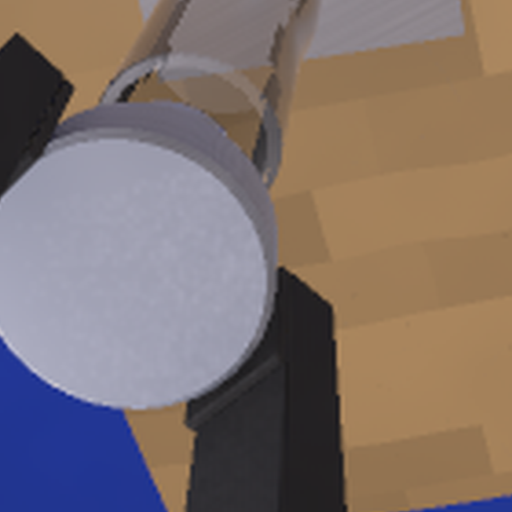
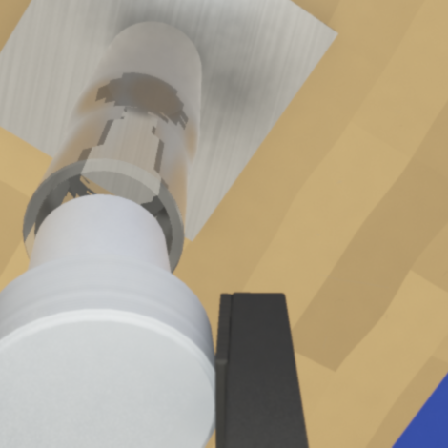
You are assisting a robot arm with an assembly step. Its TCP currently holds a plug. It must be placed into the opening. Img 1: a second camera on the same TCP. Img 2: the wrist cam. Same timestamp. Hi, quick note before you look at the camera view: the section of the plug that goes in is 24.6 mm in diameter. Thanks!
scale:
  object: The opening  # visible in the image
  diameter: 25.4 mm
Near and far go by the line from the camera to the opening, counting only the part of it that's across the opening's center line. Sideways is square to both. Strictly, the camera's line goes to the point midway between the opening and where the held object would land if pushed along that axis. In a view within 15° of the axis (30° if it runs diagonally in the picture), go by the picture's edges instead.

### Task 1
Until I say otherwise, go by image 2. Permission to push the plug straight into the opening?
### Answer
Not yet. Tilt the plug's tail end 8° left and 9° closer to the camera, pivoting on its tip. Shift the plug 1.5 mm farther from the camera. Then push it straight in.
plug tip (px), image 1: (164, 176)
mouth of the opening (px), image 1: (185, 143)
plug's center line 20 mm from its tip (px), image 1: (145, 220)
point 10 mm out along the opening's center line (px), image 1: (174, 173)
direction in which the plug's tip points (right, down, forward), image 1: [-0.02, -0.15, 0.99]
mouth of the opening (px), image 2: (103, 235)
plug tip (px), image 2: (100, 250)
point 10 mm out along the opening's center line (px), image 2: (97, 257)
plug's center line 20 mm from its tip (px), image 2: (98, 322)
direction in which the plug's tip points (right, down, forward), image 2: [-0.13, -0.48, 0.87]
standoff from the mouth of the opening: 10.2 mm
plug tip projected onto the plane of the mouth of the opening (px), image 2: (107, 228)
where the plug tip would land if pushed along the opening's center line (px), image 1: (176, 145)
